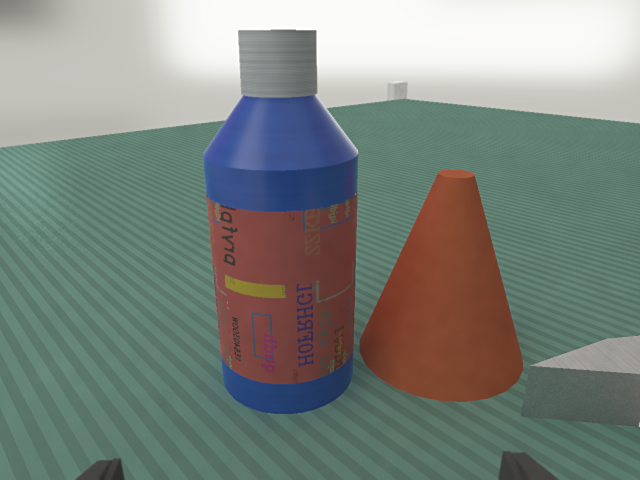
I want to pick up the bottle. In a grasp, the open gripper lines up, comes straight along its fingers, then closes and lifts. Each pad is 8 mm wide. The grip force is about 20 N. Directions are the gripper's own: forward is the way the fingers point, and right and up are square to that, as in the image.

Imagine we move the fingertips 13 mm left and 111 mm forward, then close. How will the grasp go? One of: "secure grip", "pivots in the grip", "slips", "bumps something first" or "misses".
secure grip

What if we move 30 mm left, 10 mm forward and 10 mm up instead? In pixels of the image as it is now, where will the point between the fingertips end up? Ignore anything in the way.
[171, 399]

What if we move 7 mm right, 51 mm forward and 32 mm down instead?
[333, 416]

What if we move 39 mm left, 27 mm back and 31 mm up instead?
[15, 458]

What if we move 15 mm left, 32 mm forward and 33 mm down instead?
[260, 469]

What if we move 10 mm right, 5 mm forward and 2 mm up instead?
[361, 440]

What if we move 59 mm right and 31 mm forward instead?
[534, 370]
